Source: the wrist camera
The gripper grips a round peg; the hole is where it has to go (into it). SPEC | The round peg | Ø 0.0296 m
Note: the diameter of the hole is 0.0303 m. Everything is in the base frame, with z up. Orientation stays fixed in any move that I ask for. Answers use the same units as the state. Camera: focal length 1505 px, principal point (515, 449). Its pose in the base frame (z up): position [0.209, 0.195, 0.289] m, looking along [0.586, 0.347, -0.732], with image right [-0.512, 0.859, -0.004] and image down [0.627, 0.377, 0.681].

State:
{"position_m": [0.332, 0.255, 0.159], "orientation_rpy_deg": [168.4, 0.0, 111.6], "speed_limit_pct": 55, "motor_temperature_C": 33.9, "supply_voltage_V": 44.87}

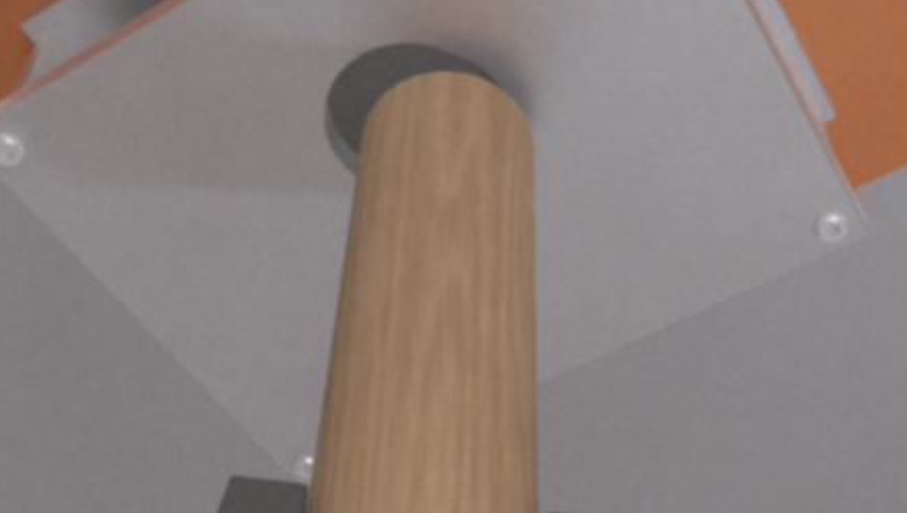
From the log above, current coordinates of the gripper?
[0.332, 0.255, 0.159]
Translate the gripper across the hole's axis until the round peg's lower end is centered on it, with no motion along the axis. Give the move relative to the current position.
[0.002, -0.006, 0.000]
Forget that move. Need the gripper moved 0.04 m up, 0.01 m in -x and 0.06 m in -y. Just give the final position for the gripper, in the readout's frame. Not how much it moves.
[0.322, 0.195, 0.199]
